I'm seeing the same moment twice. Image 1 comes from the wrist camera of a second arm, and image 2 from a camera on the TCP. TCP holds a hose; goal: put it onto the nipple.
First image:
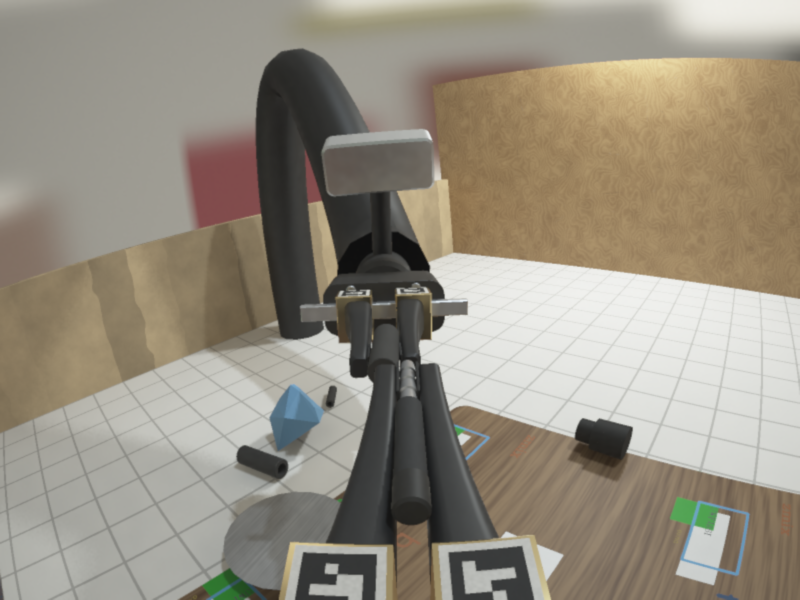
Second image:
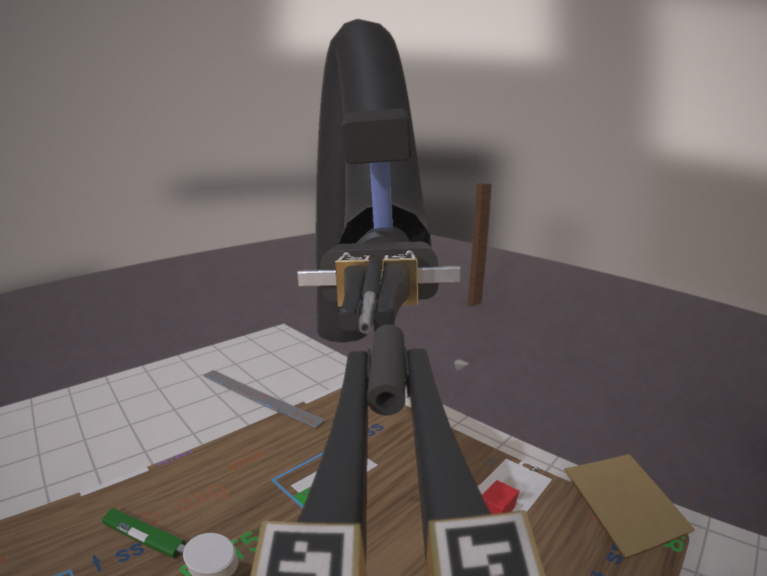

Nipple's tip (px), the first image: (407,366)
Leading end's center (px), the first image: (382,372)
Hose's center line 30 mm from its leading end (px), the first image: (386,340)
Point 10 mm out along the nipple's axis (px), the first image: (407,354)
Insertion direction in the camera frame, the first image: [0.00, 0.26, -0.97]
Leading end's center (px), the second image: (389,337)
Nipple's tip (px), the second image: (365,328)
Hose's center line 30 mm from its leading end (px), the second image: (386,390)
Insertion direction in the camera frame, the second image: [0.03, -0.36, 0.93]
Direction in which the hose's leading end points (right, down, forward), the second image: [0.03, -0.36, 0.93]
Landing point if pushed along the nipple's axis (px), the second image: (389,335)
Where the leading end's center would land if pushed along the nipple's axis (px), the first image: (382,374)
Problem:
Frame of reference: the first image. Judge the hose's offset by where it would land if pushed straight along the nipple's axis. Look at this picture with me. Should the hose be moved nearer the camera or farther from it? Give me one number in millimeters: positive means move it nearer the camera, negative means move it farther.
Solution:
+3 mm
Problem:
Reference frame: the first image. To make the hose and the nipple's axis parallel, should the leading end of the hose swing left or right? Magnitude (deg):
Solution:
0 deg
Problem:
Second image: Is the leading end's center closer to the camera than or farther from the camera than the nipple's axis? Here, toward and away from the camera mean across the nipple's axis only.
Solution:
Farther
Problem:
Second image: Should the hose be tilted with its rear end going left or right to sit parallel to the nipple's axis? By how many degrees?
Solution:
0 deg
